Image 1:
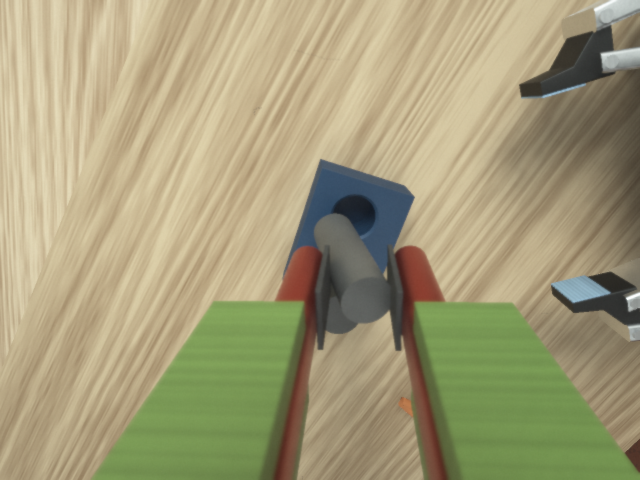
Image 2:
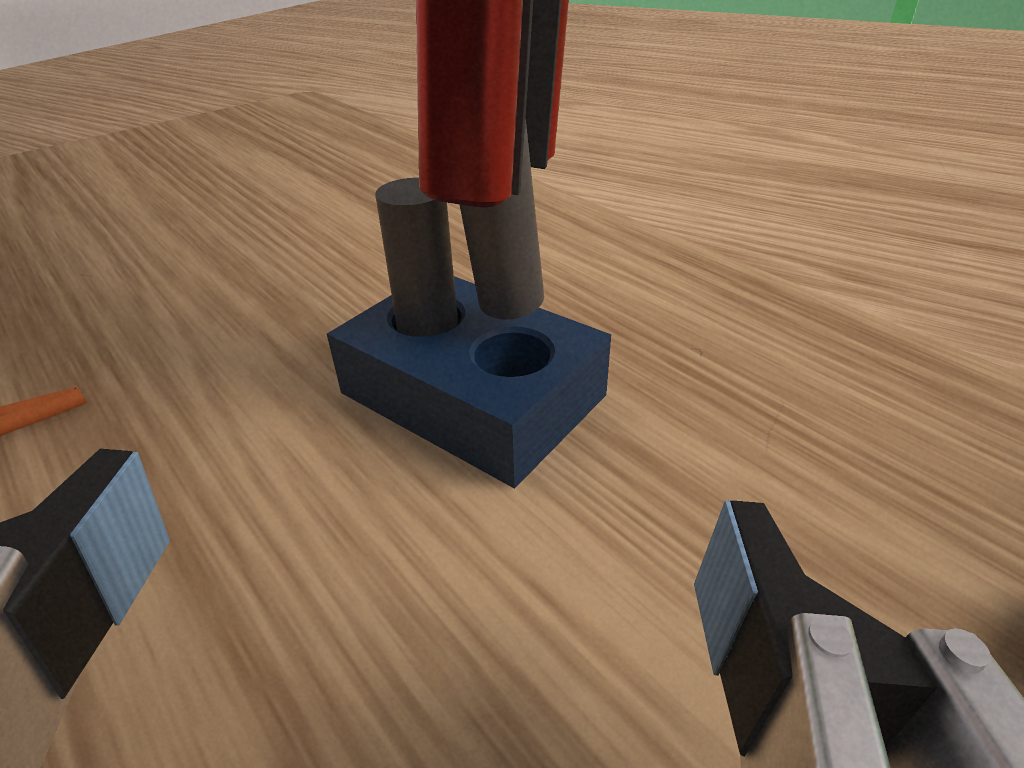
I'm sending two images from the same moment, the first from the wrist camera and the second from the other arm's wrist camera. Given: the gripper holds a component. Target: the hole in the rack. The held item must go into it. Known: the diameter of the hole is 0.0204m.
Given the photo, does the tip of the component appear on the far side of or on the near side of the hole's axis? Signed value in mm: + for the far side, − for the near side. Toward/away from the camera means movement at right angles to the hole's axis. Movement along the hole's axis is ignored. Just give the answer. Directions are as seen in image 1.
0.7
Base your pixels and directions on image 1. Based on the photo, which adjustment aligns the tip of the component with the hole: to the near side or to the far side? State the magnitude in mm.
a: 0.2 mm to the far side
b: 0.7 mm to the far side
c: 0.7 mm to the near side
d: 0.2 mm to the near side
c
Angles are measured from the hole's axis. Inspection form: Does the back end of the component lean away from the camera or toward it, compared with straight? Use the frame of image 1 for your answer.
The back end leans 5° away from the camera.
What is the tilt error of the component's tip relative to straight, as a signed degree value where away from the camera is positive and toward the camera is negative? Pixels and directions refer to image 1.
-5°
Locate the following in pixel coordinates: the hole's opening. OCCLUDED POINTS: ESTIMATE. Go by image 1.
[354, 217]
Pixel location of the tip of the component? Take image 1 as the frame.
[333, 232]
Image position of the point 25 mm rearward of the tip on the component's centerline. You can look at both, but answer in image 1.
[345, 257]
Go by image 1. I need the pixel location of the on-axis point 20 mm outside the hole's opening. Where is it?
[359, 232]
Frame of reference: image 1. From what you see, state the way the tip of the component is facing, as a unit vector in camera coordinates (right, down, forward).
[-0.17, -0.41, 0.90]
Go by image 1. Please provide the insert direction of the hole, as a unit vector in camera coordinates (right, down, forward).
[-0.04, -0.36, 0.93]
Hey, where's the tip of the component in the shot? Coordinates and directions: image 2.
[511, 298]
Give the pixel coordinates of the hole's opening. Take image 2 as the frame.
[512, 350]
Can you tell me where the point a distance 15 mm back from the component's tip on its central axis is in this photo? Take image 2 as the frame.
[504, 251]
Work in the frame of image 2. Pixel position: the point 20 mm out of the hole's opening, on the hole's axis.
[509, 285]
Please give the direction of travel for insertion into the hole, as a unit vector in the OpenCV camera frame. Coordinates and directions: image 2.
[0.03, 0.79, 0.62]
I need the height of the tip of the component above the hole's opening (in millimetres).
9.5
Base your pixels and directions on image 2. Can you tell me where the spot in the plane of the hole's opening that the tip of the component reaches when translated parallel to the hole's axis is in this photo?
[512, 327]
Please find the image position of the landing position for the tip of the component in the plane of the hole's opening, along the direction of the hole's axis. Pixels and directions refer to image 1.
[332, 225]
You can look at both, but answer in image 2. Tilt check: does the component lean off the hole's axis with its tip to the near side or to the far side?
Far side
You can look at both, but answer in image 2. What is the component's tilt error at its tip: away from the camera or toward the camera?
The tip is off by 6° away from the camera.
